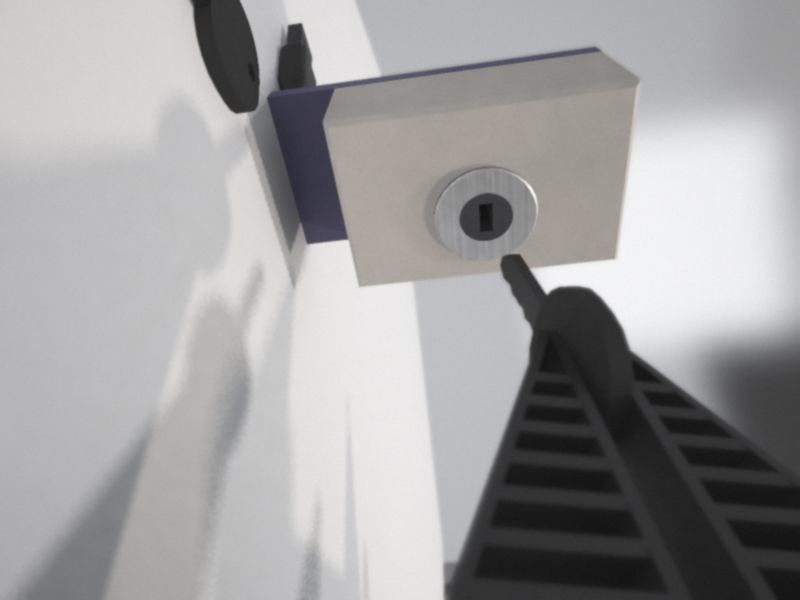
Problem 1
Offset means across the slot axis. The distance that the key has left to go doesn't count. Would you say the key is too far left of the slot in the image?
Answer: No

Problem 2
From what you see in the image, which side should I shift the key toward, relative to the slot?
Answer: The left

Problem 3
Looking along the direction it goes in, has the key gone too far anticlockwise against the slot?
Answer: No

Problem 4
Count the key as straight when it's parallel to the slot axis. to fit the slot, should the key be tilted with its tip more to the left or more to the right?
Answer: right

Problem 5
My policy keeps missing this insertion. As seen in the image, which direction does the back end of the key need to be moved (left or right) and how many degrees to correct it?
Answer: Left, 8 degrees

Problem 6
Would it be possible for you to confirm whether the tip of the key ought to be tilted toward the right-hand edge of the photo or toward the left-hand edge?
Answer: It ought to be tilted toward the right-hand edge.
